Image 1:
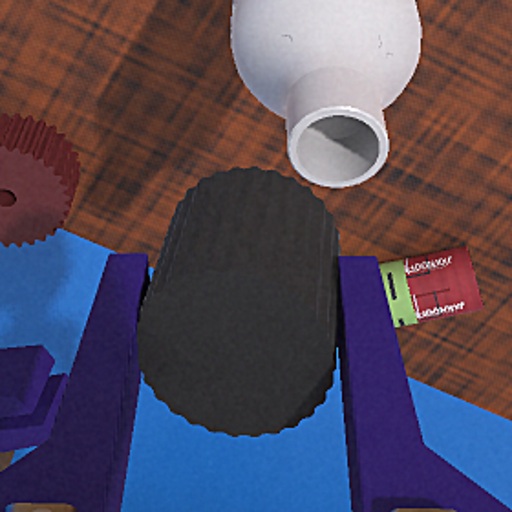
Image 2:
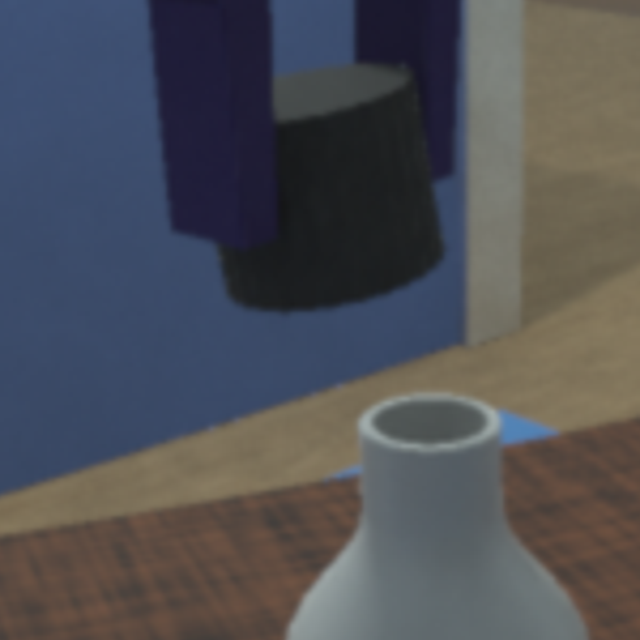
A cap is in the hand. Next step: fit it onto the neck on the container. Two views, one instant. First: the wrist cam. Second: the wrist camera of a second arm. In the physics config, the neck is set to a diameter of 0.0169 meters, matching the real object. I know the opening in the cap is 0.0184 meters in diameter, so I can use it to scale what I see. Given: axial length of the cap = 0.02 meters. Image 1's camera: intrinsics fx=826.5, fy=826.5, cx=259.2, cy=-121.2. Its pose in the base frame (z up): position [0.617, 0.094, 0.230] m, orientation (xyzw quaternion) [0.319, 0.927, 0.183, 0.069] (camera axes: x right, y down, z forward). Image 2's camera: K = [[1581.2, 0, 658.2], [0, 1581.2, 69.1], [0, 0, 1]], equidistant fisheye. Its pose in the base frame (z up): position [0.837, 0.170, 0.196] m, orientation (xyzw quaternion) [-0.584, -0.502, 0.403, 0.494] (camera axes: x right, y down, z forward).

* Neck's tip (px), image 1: [338, 149]
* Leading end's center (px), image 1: [254, 241]
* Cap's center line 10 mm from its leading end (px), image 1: [244, 294]
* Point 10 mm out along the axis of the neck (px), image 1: [342, 193]
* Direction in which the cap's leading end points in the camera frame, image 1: [0.12, -0.26, 0.96]
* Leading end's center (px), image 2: [335, 270]
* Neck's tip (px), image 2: [430, 420]
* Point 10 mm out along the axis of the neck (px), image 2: [428, 341]
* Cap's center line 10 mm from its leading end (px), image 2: [317, 181]
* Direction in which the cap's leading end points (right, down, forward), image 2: [0.14, 0.97, 0.22]
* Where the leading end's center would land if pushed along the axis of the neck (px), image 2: [342, 455]
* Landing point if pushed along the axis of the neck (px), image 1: [256, 137]
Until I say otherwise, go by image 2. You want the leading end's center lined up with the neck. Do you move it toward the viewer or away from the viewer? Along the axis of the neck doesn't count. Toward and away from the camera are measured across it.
Away
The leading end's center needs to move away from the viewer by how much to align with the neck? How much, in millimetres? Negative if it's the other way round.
9
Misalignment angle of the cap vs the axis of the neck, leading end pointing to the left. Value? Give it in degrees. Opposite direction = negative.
-9.6
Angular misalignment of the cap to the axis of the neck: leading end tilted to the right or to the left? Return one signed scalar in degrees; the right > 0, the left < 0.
9.6
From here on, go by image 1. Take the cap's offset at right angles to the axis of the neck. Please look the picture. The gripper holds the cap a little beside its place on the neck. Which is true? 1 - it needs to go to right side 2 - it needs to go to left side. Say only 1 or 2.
1
